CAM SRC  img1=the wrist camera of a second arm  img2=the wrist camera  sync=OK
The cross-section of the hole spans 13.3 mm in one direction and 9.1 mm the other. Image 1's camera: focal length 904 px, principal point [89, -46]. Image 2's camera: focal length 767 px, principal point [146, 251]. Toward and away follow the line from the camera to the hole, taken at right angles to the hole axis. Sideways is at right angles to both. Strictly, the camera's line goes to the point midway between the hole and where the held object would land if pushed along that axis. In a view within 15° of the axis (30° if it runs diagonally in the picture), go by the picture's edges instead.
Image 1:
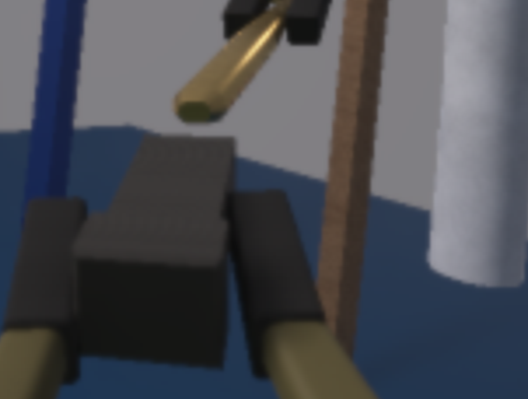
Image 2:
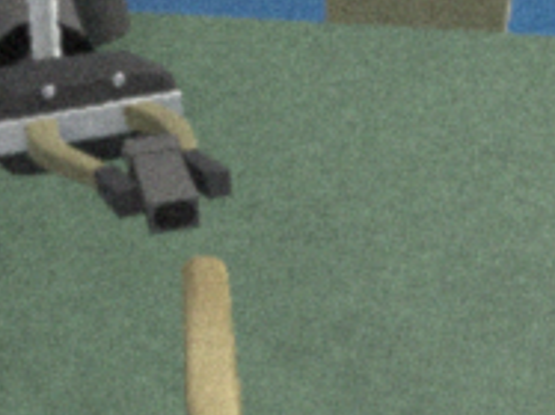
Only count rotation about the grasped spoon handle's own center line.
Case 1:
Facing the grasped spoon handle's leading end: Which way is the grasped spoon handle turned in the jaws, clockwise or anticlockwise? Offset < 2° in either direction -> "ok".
anticlockwise

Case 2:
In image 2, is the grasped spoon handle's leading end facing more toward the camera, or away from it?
away

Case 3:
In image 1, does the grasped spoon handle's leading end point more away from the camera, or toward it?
toward

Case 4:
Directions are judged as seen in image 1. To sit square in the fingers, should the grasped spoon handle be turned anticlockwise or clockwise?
clockwise
